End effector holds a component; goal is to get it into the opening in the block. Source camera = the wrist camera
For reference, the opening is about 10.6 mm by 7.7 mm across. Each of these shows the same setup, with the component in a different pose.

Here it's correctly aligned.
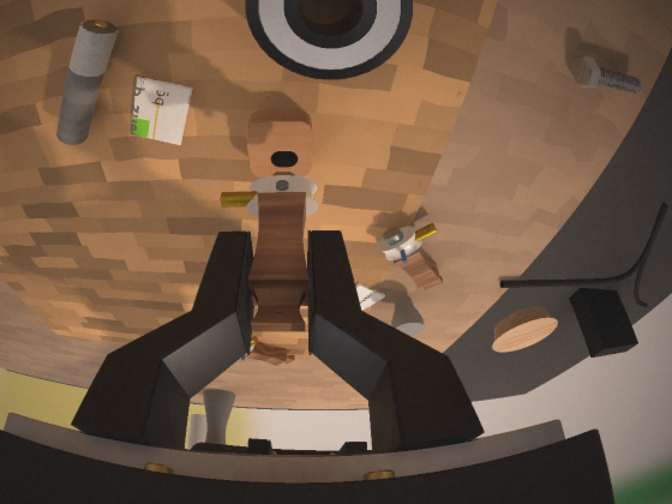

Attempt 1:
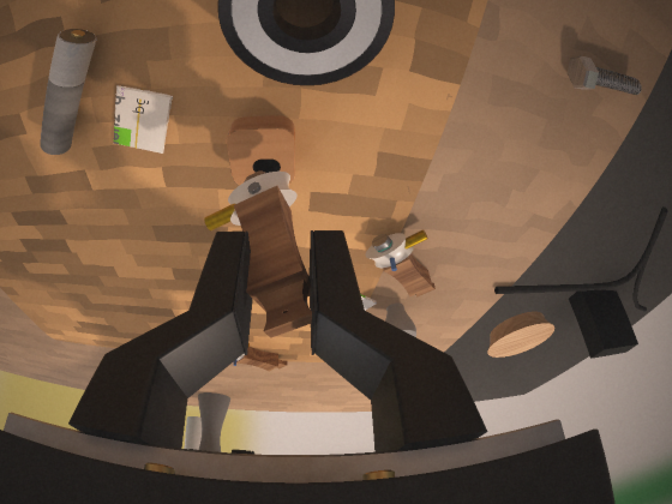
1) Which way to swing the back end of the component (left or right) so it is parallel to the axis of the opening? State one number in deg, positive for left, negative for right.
12
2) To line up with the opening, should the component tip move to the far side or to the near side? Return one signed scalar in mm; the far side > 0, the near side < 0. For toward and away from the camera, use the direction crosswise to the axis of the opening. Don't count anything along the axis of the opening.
0.0

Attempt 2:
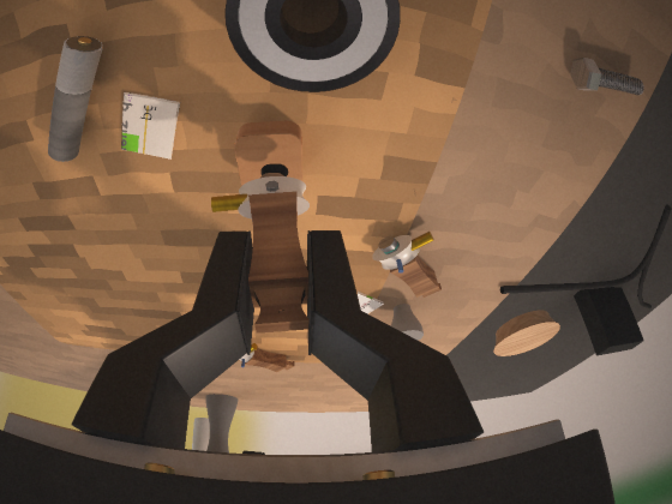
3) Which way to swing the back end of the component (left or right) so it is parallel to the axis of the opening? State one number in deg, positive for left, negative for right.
5
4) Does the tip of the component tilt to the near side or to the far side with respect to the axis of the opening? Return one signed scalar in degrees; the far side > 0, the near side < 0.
1
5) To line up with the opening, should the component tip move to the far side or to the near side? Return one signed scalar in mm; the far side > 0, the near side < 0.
2.0

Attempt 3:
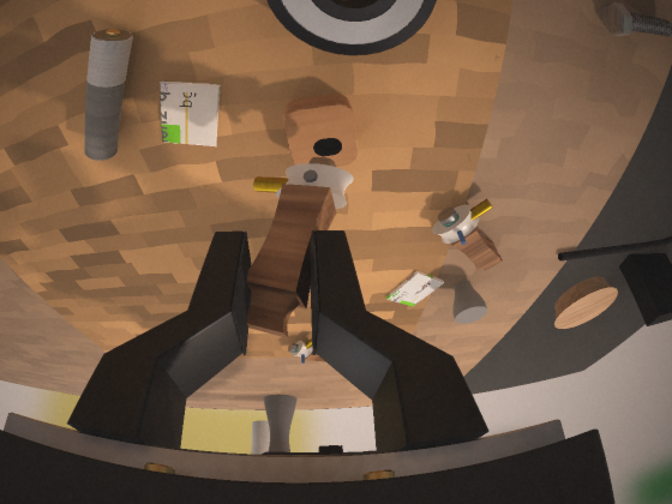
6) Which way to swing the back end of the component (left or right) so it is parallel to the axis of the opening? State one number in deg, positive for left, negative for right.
-19
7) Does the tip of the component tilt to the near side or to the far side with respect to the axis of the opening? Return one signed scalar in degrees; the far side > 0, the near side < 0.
-10
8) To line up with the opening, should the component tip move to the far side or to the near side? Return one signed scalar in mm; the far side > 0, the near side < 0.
0.8

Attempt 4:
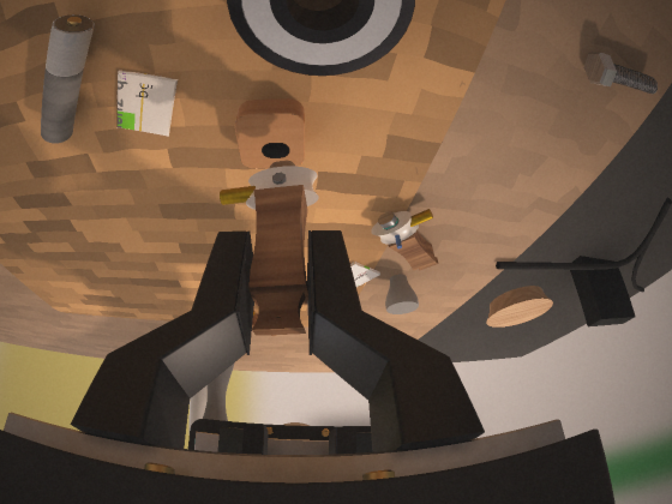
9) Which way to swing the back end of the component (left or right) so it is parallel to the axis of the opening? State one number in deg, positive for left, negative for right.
0
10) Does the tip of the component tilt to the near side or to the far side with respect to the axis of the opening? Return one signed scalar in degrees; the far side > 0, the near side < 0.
0
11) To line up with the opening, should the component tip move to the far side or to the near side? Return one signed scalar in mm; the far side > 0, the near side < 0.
1.4

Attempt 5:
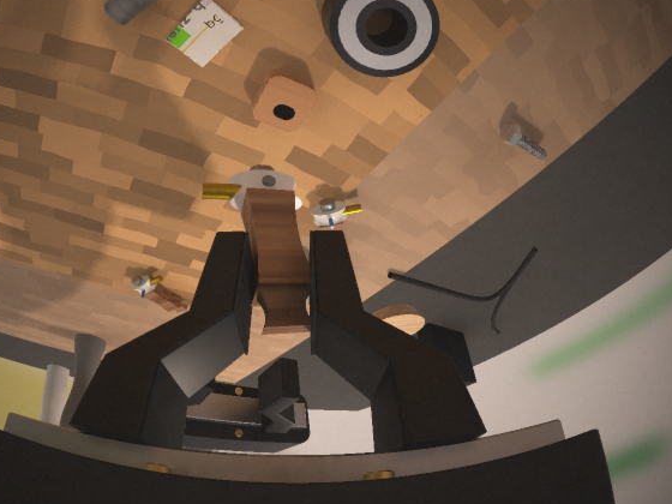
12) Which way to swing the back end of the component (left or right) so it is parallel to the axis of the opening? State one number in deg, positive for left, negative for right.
6
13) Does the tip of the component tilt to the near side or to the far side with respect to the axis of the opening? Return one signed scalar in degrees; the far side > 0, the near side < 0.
-4
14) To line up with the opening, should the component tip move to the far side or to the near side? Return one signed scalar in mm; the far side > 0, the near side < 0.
3.1

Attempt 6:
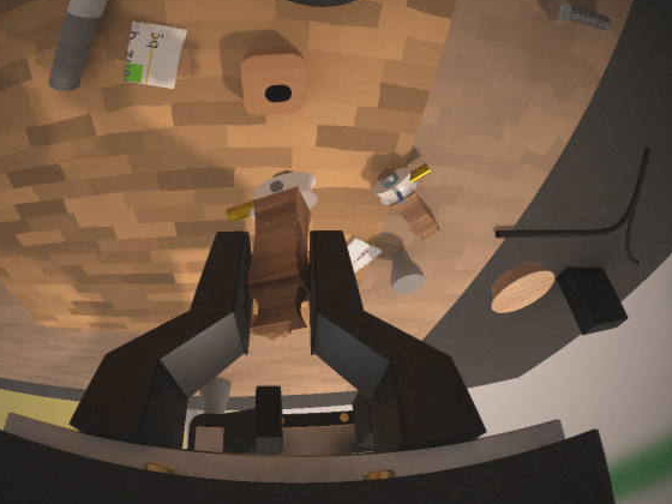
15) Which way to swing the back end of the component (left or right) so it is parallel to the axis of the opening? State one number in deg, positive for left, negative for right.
-4
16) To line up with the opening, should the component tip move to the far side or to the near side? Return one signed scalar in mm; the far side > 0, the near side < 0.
-20.7

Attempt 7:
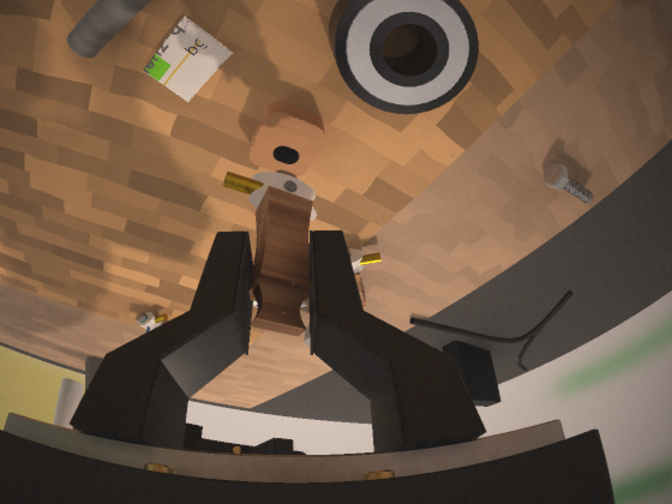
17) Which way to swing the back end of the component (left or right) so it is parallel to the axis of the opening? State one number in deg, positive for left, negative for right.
0
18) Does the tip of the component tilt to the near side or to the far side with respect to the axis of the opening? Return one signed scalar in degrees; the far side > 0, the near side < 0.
0
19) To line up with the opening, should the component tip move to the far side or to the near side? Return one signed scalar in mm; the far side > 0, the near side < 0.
-0.1
